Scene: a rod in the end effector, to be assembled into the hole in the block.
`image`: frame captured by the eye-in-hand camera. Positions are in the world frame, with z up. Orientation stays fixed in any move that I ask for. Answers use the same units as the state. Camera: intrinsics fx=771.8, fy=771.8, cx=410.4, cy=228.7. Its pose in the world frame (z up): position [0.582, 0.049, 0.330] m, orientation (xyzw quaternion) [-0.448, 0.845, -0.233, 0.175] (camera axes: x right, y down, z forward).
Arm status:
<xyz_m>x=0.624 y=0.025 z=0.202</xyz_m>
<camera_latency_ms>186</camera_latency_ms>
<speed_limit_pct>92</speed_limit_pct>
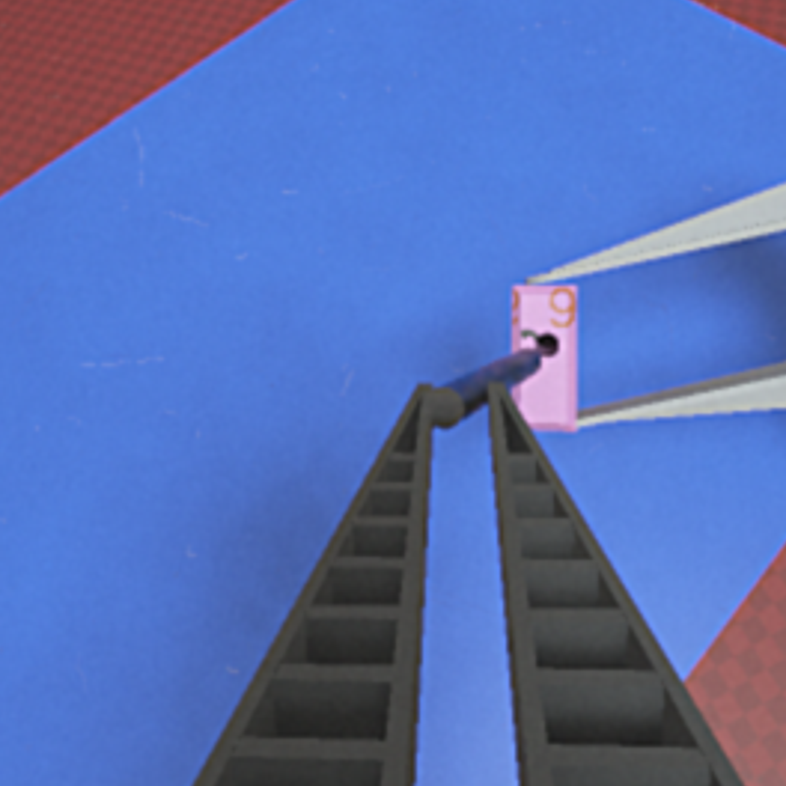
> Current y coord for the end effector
0.025
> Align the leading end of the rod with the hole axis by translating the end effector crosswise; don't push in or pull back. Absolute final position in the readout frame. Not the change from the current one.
x=0.622 y=0.021 z=0.203
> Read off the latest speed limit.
92%
